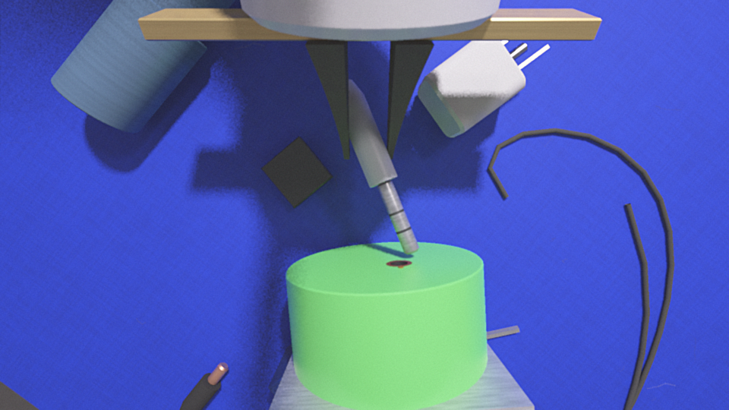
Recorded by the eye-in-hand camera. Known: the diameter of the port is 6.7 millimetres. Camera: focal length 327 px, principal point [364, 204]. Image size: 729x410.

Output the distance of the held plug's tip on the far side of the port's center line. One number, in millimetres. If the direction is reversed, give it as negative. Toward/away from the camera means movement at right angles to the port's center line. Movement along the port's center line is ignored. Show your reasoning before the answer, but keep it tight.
Tip at [412, 252], port at [399, 263]
Gap along the axis ≈ 2.7 mm
Pushed straight in, it lands at [413, 258]
Its miss has a component of 3.8 px away from the camera
Scale that way ≈ 0.65 px/mm
Offset = 3.8 / 0.65 = 5.8 mm
Final answer: 5.8
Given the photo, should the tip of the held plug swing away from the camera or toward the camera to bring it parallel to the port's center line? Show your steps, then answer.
If it were straight, the held plug would be seen about 77° from end-on
It's seen about 79° from end-on
Its rear end leans 79 - 77 = 2° away from the camera, so its tip points toward the camera
Final answer: Away
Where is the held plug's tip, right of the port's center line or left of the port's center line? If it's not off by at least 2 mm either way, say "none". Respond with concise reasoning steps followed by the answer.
Tip at [412, 252], port at [399, 263]
Gap along the axis ≈ 2.7 mm
Pushed straight in, it lands at [413, 258]
Its miss has a component of 14.3 px right
Scale that way ≈ 2.59 px/mm
Offset = 14.3 / 2.59 = 5.5 mm
Final answer: Right
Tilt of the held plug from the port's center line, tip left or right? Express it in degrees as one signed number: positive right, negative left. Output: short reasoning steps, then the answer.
Tip at [412, 252]
50 mm back along its center line: [364, 135]
If it were straight, that would be at [404, 124]
The difference has a component of 41.1 px left
At about 2.57 px/mm, that's 41.1 / 2.57 = 16.0 mm
Its rear end leans asin(16.0 / 50) = 19° that way, so its tip points right
Final answer: 19
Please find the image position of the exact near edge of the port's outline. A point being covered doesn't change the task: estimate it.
[398, 265]
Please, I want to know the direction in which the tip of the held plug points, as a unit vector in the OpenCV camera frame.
[0.38, 0.92, 0.00]
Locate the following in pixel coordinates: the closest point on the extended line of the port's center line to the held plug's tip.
[398, 256]
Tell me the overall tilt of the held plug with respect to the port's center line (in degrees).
19
